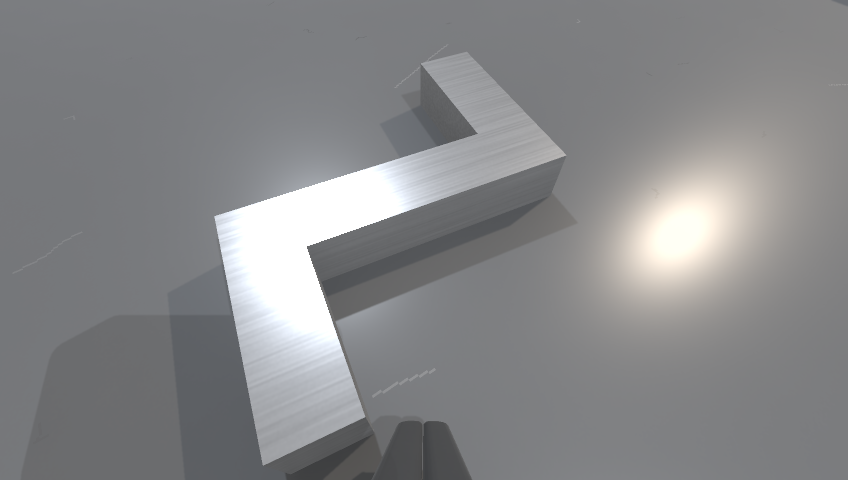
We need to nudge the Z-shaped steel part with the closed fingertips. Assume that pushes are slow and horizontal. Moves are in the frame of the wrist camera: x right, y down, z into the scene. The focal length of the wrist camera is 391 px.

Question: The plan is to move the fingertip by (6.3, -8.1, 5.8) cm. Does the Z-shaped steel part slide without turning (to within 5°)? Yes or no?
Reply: Yes

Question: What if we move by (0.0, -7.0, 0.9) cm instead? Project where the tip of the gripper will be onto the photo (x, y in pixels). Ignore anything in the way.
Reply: (422, 123)

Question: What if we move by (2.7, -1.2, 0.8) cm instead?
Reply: (535, 366)
